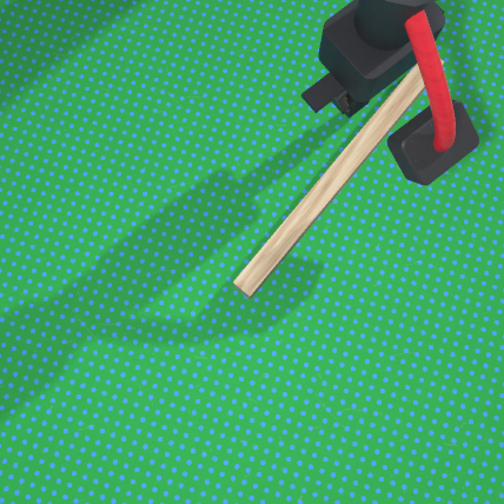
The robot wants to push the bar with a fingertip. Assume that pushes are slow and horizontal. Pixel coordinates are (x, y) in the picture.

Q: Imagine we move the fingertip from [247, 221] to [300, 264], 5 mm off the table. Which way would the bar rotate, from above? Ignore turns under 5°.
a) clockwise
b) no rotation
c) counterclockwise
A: c
